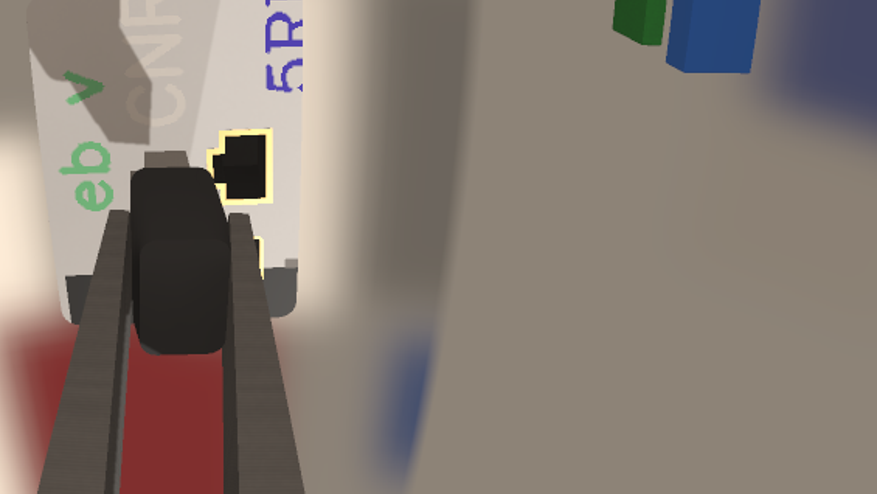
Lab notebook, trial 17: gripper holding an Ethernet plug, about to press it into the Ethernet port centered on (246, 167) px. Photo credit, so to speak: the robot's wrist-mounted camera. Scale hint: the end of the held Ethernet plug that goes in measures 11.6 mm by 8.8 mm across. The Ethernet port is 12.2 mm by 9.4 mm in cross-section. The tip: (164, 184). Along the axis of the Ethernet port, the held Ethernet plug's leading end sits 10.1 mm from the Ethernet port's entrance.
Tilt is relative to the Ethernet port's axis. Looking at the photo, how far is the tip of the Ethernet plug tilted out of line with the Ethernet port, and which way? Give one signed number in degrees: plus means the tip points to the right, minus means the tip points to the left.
-4°
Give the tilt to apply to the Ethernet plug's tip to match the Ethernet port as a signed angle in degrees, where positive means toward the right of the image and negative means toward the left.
+4°
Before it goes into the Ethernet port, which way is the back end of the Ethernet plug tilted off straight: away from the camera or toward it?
The back end is tilted 2° toward the camera.
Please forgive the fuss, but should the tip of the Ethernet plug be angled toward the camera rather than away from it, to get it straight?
Yes
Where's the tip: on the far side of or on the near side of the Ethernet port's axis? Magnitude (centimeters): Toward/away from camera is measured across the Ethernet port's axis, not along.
0.31 cm to the near side
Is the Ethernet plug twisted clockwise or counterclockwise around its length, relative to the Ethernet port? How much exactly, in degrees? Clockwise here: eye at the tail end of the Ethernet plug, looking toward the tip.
4° clockwise
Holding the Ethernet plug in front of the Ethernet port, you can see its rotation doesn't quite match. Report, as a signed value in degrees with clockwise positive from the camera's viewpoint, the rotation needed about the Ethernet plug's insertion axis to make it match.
-4 degrees
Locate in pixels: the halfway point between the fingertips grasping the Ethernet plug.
(178, 250)
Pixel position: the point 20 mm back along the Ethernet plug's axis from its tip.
(173, 238)
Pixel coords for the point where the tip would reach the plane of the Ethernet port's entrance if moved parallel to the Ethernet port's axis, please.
(164, 160)
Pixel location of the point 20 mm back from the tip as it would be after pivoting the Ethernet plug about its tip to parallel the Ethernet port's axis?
(163, 245)
